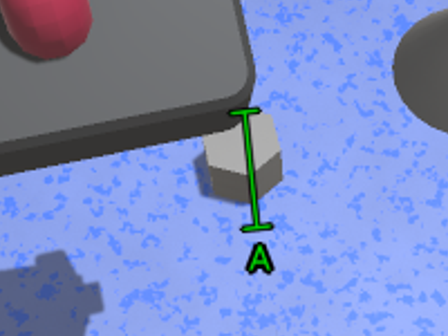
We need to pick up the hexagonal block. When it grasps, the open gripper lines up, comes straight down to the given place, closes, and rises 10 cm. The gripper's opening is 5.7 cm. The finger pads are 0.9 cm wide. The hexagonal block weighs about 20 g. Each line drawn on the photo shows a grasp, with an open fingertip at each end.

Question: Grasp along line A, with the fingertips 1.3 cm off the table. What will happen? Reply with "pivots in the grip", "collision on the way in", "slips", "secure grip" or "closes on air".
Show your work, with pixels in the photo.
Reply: Open fingertips: (244, 111) and (256, 227)
Way in: clear.
The fingers overlap it by 1.4 cm from their tips.
Width at the pads: 3.4 cm
Once gripped, the pads press on it about 5° from head-on.
Weight: about 20 g
Center of mass: (242, 155), 0.3 cm horizontally from the middle of where it's gripped
The pads can hold that.
Answer: secure grip
